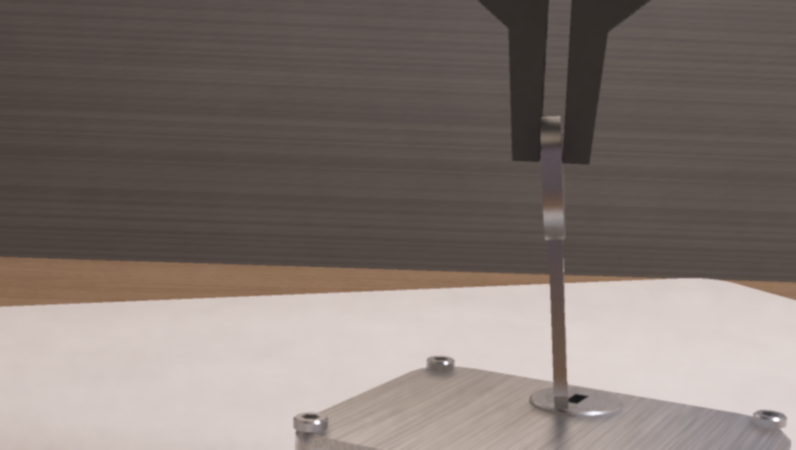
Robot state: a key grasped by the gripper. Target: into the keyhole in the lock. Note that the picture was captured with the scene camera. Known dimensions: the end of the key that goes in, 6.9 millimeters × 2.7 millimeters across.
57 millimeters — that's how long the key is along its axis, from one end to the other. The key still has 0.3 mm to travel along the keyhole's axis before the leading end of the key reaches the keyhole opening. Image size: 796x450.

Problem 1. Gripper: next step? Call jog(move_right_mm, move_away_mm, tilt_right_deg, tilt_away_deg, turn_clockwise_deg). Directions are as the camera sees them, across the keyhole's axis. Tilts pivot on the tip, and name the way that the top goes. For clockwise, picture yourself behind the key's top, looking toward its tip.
jog(2.9, 8.4, 5, -3, 20)
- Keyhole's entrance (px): (576, 399)
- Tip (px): (561, 407)
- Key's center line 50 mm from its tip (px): (552, 155)
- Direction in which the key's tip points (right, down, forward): [0.04, 1.00, 0.06]
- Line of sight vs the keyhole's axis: 74.4°
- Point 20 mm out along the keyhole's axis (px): (582, 303)
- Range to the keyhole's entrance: 24.4 cm
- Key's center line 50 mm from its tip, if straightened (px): (576, 155)
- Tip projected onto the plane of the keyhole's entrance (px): (561, 409)
